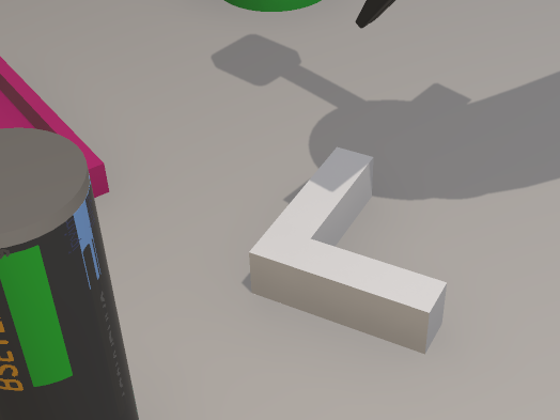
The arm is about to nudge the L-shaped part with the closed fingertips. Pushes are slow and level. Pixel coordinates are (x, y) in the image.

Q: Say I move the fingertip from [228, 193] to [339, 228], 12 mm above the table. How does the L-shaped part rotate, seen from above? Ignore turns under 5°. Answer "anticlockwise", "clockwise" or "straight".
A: clockwise
